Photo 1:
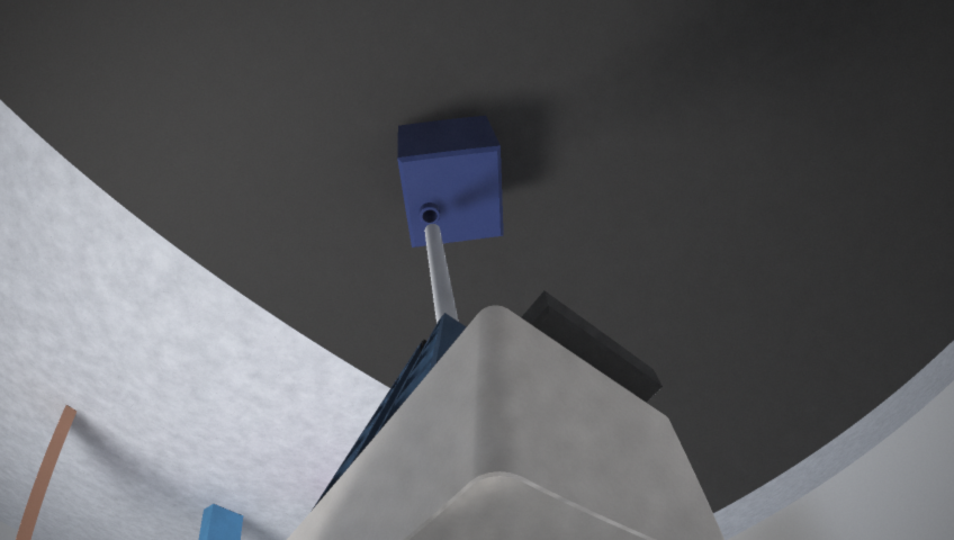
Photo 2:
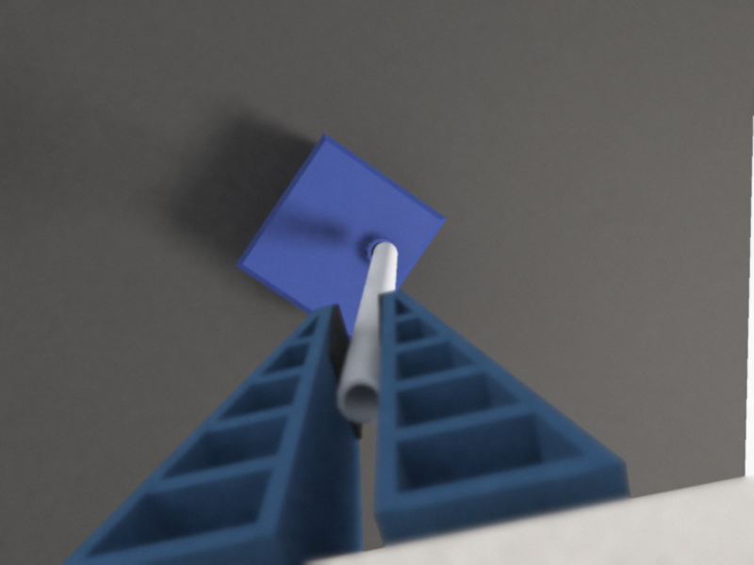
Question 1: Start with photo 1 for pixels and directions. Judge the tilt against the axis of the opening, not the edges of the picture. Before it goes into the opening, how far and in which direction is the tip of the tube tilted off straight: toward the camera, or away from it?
10° away from the camera

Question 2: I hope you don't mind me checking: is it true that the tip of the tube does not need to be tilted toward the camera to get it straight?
No

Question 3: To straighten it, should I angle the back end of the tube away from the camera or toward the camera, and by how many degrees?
Away from the camera, 10 degrees
